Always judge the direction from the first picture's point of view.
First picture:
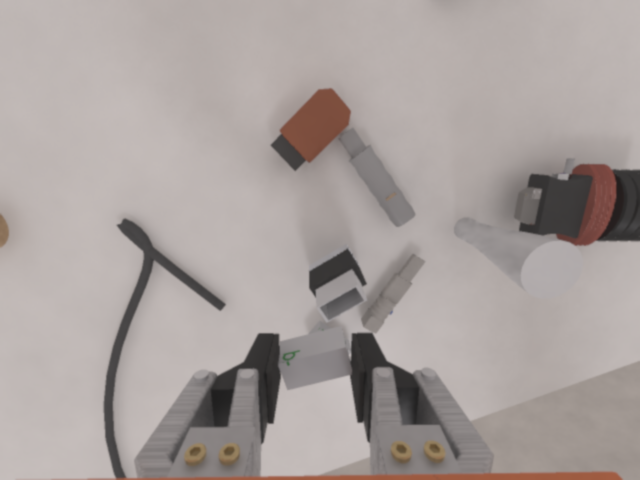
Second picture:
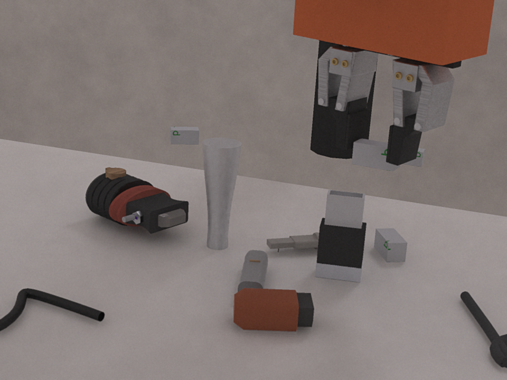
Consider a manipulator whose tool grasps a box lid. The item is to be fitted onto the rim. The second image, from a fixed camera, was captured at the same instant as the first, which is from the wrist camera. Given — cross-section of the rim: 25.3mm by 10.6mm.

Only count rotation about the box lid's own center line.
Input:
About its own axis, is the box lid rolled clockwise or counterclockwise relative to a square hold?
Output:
Counterclockwise
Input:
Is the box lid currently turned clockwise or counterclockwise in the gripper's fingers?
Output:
Counterclockwise
